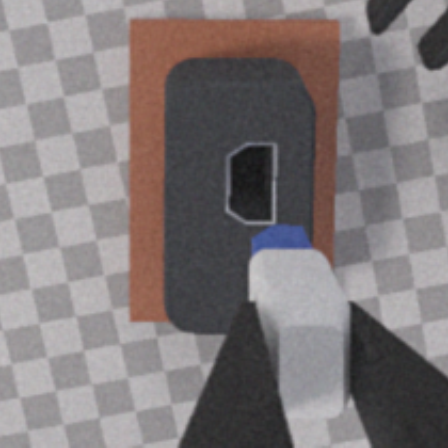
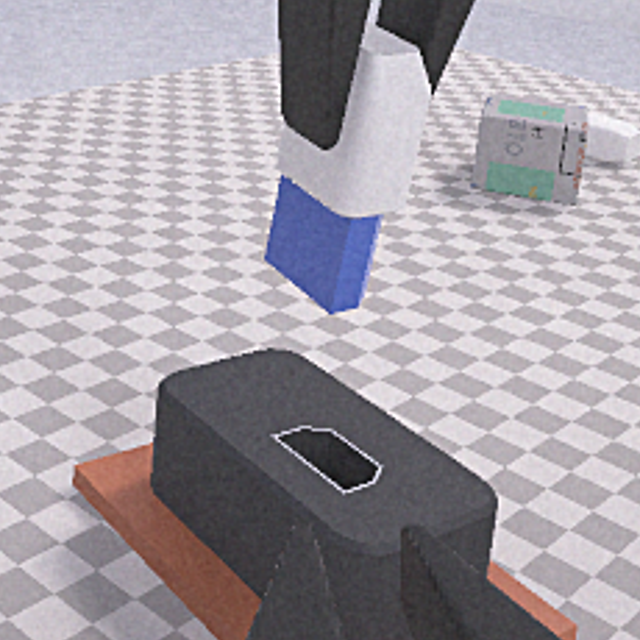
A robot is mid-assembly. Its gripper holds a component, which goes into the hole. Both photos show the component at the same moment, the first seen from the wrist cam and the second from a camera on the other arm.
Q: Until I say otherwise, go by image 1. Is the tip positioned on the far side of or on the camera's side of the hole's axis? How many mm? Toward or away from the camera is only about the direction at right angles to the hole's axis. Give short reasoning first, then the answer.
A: Image 1: tip at [276, 270], hole at [251, 183]
Image 2: tip at [318, 282], hole at [331, 455]
Let g be the gap along the axis, d the offset away from image 1's camera, and s the offset to the right in image 1
s ≈ 0.9 mm
In image 1 it looks 16.7 mm out along the axis: 0.39 g + 0.92 d - 0.01 s = 16.7
In image 2 it looks 26.4 mm out along the axis: 0.86 g + 0.27 d - 0.43 s = 26.4
Solving: g = 29.4 mm, d = 5.7 mm
Answer: 5.7 mm to the far side

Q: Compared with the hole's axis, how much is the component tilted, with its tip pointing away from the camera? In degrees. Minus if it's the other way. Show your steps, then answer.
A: If it were straight, the component would be seen about 28° from end-on
It's seen about 20° from end-on
Its back end leans 28 - 20 = 8° towards the camera, so its tip points away from the camera
Answer: 8

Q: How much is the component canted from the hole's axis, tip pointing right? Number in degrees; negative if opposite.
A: -2

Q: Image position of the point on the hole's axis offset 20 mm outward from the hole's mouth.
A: [260, 223]

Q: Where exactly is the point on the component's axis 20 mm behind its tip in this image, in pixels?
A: [290, 311]

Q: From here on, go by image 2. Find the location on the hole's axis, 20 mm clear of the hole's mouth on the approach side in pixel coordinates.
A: [344, 345]

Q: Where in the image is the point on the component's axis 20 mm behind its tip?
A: [342, 172]

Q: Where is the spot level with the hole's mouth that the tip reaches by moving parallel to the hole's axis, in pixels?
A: [301, 443]

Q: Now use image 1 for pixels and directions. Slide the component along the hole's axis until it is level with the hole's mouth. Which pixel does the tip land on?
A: [260, 206]

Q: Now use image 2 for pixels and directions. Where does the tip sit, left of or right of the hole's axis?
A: Left

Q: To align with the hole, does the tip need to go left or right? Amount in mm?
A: 5.2 mm right
